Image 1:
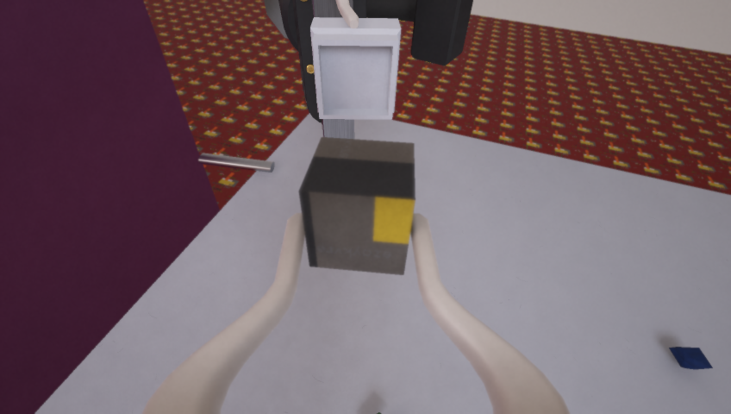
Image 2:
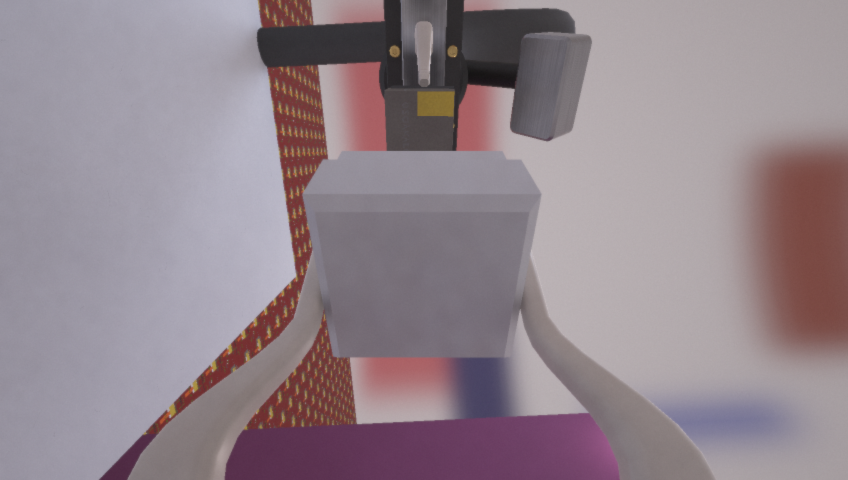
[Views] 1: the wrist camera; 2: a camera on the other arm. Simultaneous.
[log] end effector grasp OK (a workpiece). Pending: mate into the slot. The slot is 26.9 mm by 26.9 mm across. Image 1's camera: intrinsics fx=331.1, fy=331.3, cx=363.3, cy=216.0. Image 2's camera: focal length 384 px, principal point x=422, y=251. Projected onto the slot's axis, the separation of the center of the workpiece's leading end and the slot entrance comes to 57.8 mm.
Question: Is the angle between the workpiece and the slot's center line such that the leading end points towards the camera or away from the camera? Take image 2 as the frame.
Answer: Towards
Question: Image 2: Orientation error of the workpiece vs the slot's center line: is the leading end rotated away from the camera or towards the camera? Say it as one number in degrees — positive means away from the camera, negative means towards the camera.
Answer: -6
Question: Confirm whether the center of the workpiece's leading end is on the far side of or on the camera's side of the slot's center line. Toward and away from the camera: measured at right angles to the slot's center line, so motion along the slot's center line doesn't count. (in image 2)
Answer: Camera's side
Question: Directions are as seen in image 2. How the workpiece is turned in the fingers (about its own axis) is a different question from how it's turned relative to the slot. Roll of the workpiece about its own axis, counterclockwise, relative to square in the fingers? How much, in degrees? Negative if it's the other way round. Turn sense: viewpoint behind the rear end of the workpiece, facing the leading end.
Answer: 0
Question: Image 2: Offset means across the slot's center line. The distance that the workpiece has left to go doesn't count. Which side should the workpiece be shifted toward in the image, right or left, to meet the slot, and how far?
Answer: Right, 0.9 mm
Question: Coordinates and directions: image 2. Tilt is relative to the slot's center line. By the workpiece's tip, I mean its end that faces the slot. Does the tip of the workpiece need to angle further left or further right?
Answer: Further right
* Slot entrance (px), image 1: x=355, y=83
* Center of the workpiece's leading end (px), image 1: x=366, y=178
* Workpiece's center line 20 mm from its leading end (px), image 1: x=357, y=229
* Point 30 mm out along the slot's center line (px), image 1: x=355, y=122
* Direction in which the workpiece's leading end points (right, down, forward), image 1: [0.10, -0.66, 0.75]
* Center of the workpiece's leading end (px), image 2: x=419, y=127
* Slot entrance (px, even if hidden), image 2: x=422, y=221
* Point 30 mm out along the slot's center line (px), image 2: x=422, y=168
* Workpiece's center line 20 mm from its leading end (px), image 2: x=422, y=118
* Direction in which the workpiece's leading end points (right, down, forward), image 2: [-0.06, 0.46, -0.89]
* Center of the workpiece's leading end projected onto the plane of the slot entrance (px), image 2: x=417, y=207
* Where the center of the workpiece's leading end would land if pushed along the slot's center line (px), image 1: x=364, y=85
